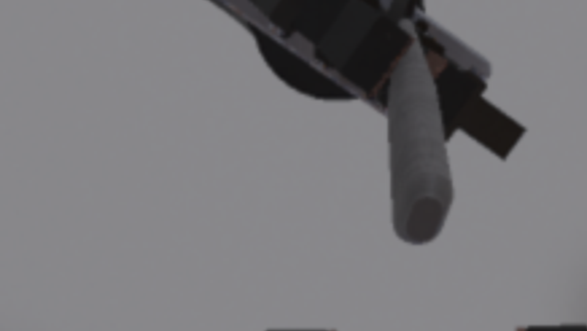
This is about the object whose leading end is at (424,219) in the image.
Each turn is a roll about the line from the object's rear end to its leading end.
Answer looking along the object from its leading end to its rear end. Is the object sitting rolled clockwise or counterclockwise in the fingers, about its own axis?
counterclockwise
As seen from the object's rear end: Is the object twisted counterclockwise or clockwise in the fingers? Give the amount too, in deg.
19° clockwise
